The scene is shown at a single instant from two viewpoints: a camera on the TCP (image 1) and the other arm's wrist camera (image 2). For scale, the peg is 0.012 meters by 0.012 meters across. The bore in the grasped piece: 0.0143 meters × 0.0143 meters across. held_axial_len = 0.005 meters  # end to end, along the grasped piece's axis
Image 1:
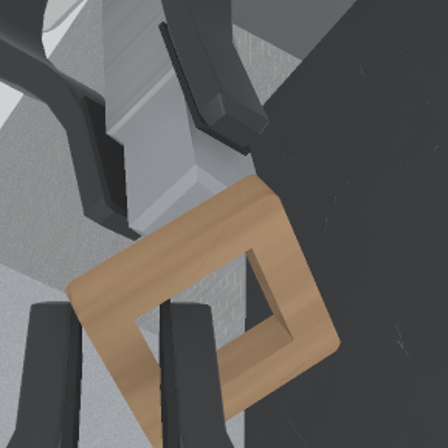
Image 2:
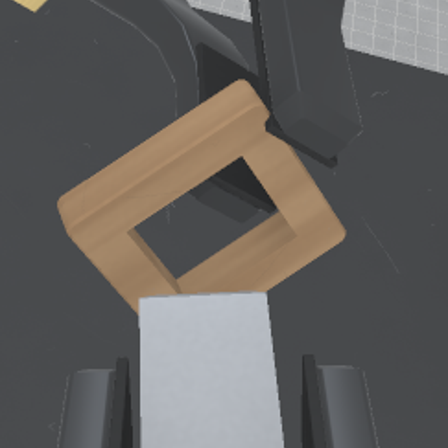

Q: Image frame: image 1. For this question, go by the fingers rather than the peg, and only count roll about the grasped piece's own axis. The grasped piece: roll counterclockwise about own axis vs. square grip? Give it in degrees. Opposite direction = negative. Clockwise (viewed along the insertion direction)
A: 24
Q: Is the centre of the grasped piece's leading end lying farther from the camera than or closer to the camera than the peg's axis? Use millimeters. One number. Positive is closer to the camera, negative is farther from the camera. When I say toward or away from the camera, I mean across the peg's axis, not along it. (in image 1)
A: -1.3
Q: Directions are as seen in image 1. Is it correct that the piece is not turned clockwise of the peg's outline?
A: No
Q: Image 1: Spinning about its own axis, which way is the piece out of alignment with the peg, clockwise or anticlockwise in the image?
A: It's out clockwise.
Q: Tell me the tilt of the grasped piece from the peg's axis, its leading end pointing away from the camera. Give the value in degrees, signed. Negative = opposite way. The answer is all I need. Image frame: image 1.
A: 3
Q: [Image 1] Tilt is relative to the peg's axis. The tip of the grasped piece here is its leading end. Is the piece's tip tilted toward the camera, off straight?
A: No.
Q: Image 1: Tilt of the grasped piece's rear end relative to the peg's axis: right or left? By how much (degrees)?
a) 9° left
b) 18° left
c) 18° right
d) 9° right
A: c
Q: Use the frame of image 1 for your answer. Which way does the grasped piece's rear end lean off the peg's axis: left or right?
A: right
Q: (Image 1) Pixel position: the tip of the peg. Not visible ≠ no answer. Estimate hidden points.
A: x=199, y=228
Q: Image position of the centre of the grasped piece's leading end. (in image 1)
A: x=199, y=304
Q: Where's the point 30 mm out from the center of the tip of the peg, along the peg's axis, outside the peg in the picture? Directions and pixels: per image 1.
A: x=232, y=434
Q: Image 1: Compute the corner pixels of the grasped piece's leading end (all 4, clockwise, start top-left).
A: x=61, y=285, x=254, y=169, x=320, y=321, x=146, y=432
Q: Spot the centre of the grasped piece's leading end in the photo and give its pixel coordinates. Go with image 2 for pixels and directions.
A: x=214, y=234
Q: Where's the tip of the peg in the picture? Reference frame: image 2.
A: x=202, y=323
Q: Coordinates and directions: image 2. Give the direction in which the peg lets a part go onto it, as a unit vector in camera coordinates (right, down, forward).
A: [0.05, 0.63, -0.78]
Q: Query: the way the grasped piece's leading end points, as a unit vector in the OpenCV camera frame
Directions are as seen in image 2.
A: [0.32, 0.46, -0.83]
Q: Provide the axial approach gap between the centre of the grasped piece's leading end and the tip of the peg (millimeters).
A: 11.4
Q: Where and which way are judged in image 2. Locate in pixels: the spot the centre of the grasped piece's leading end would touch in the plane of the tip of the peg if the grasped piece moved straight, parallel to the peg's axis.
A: x=221, y=323
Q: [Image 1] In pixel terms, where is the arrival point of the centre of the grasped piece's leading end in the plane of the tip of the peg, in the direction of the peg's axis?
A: x=189, y=237
